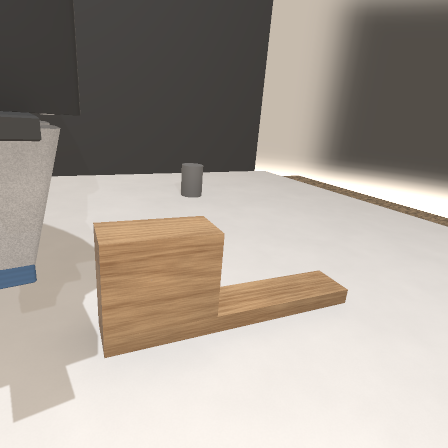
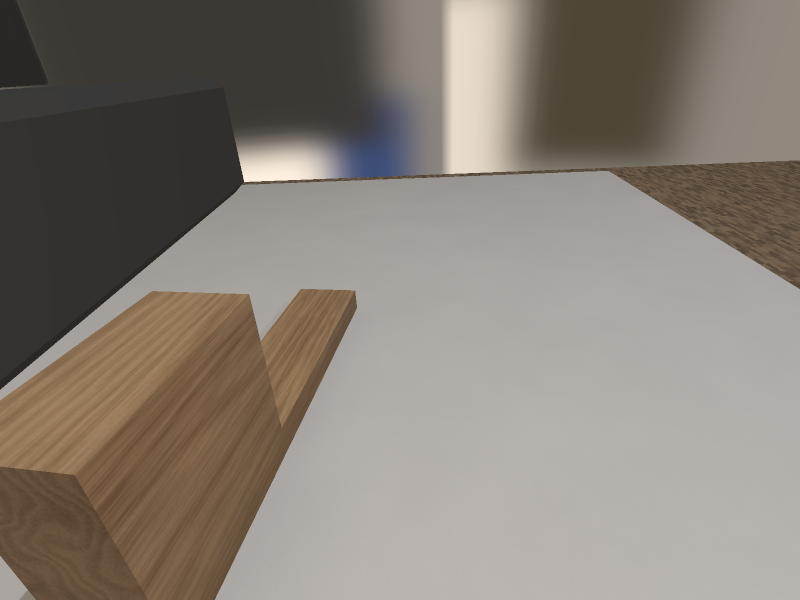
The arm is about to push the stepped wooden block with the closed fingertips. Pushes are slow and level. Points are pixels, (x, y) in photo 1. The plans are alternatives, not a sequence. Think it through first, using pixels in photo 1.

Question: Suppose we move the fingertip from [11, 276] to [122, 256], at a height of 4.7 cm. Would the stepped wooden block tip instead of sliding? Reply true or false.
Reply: Center of mass: [188, 284]
The push is 4.7 cm up, and the edge of the base is 4.8 cm past the center of mass.
Tipping takes table friction over about 1.0, and most tables have less.
Answer: false

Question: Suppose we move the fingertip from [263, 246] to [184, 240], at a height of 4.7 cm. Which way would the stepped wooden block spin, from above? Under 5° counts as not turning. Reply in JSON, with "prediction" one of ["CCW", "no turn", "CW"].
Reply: Center of mass: [188, 284]
Looking along the push, its line passes 1.8 cm right of the center of mass.
Pushing on the right turns it counterclockwise.
Answer: {"prediction": "CCW"}
